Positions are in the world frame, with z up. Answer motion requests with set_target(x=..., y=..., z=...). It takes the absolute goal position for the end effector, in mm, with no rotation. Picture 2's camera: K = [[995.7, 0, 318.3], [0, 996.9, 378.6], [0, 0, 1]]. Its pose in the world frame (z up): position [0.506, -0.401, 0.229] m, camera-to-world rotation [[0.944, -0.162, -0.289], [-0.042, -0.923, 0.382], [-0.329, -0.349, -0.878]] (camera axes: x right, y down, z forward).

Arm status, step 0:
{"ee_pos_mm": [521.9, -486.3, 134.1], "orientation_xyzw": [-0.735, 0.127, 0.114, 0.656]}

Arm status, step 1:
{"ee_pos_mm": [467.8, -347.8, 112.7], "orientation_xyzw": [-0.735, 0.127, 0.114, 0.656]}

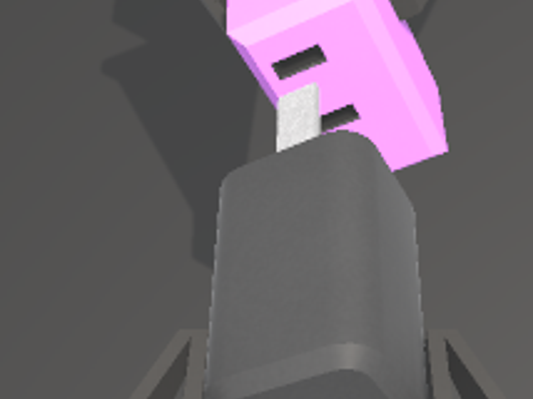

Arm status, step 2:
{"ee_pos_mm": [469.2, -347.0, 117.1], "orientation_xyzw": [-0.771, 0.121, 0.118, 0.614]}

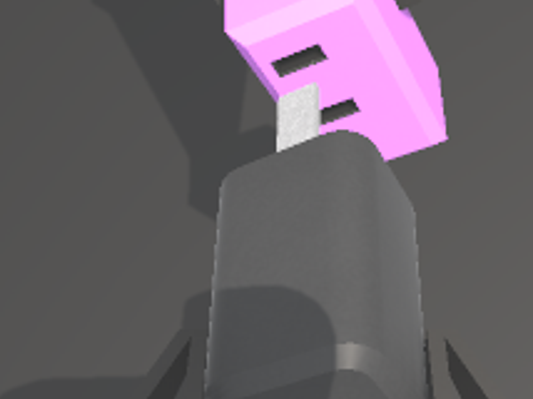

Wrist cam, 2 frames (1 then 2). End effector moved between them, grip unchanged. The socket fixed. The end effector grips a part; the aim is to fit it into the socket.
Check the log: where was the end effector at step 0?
[521.9, -486.3, 134.1]

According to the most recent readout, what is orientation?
[-0.771, 0.121, 0.118, 0.614]
